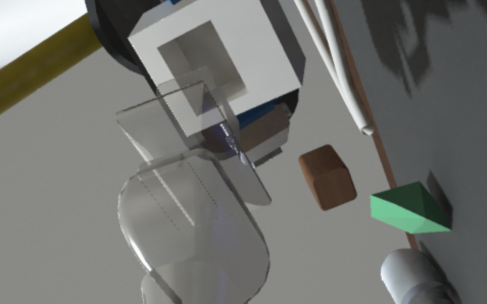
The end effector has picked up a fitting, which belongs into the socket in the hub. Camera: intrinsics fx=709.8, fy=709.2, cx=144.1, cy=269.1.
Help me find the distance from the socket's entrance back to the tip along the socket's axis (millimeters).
14.2
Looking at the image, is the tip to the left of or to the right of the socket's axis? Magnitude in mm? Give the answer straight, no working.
1.6 mm right
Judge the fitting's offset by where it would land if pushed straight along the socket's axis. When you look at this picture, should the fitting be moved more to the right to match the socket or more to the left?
left
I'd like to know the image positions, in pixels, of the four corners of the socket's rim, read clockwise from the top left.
[156, 47], [210, 19], [249, 92], [196, 116]
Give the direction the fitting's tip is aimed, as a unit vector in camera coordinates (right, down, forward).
[0.05, -0.81, 0.59]
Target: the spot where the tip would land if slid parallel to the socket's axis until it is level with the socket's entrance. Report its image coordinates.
[208, 74]
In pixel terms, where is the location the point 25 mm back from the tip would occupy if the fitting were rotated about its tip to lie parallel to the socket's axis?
[177, 159]
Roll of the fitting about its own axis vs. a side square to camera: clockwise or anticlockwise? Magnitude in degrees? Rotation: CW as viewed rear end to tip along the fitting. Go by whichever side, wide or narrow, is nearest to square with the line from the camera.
25° anticlockwise
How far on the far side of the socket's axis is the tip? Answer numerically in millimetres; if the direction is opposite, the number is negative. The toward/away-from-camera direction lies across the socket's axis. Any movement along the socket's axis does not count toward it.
0.5
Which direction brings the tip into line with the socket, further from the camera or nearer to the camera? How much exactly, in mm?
0.5 mm nearer
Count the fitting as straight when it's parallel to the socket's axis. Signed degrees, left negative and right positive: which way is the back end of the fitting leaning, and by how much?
+13°
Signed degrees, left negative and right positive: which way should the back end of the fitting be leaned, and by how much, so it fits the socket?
-13°
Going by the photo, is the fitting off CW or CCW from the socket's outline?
It's off 6° CW.
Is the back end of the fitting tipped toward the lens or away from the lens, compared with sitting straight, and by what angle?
Away from the lens, 11°
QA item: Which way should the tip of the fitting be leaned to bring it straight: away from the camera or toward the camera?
The tip should be leaned 11° away from the camera.
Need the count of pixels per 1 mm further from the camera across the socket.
4.0
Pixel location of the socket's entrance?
[203, 70]
